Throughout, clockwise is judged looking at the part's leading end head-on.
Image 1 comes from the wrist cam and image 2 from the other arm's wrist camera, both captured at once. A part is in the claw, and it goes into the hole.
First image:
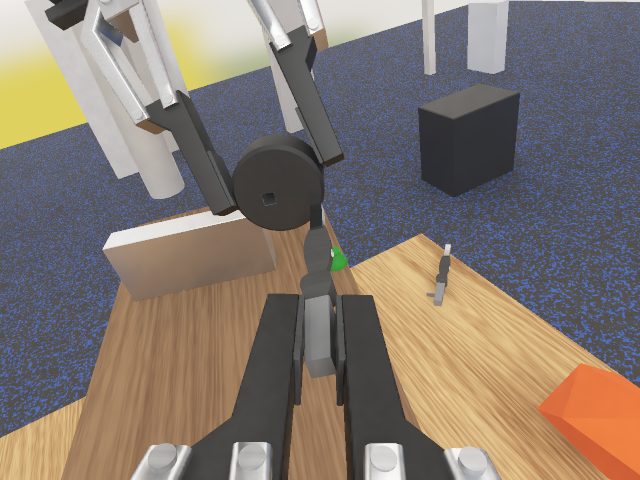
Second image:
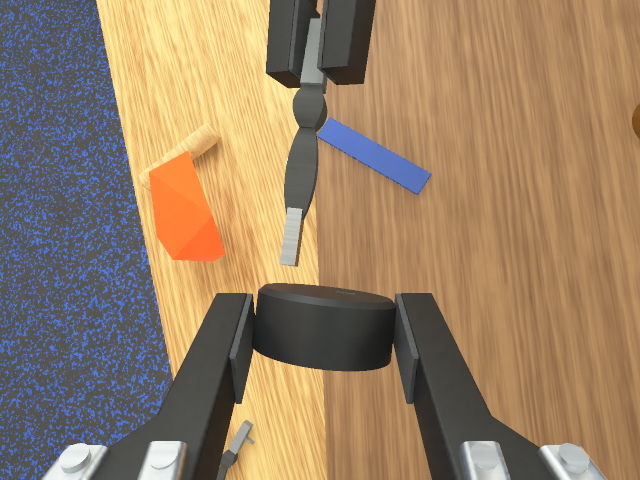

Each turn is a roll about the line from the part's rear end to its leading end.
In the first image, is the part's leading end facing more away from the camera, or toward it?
away

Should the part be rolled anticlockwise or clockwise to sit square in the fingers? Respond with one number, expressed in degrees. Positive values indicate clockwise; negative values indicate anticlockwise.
-16

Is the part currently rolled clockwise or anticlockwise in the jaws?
clockwise
